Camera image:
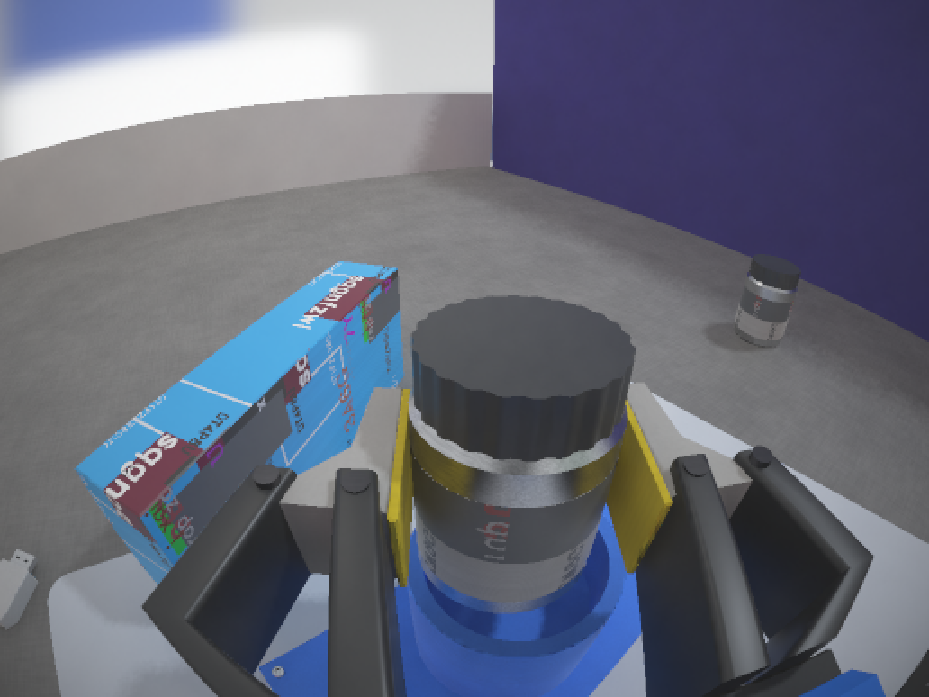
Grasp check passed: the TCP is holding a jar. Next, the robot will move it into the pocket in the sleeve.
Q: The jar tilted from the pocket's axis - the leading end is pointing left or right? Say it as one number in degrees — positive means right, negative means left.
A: 1
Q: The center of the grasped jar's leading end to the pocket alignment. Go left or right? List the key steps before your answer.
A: Leading end at [502, 546], pocket at [517, 557]
Gap along the axis ≈ 5.7 mm
Pushed straight in, it lands at [501, 557]
Its miss has a component of 16.4 px left
Scale that way ≈ 3.78 px/mm
Offset = 16.4 / 3.78 = 4.3 mm
Answer: Right
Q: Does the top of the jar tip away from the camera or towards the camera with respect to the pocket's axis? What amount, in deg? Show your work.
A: If it were straight, the jar would be seen about 33° from end-on
It's seen about 38° from end-on
Its top leans 38 - 33 = 5° away from the camera, so its leading end points towards the camera
Answer: Away, 5°
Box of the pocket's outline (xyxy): [423, 489, 609, 640]
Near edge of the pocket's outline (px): [502, 639]
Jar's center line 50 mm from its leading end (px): [520, 384]
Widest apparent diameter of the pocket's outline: 187 px
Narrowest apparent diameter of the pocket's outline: 151 px
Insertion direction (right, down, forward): [0.00, 0.90, 0.43]
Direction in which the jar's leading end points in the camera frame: [0.00, 0.93, 0.36]
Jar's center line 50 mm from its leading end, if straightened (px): [523, 396]
